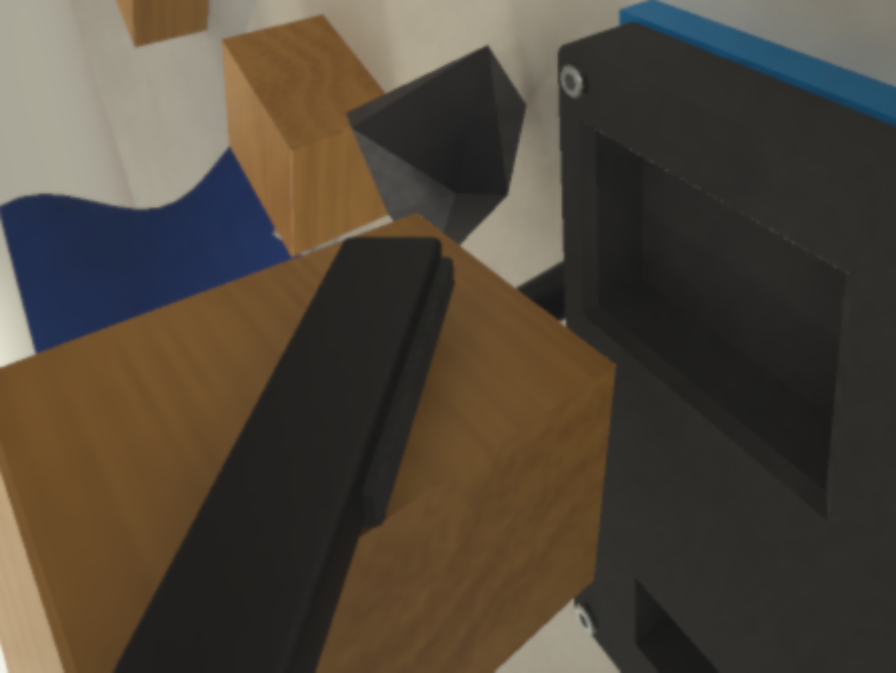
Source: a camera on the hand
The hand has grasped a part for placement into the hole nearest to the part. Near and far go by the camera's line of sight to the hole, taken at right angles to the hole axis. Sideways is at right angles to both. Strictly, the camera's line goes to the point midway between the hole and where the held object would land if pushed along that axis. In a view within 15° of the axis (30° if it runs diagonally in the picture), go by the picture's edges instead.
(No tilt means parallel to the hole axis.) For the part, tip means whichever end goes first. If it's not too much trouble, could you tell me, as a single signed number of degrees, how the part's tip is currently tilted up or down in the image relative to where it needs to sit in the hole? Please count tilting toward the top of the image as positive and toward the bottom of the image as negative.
-2°
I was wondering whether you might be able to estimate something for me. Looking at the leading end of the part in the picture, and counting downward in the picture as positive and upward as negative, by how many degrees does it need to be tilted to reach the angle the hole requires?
-2°
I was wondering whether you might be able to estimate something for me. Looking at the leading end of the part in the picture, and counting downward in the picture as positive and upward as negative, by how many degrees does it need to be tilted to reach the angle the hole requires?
-2°
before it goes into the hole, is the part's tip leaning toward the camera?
no
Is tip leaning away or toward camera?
away
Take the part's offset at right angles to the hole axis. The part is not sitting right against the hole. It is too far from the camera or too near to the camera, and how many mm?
Too far from the camera, by 21.0 mm.
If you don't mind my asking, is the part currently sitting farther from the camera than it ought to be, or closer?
farther
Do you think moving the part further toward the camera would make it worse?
No
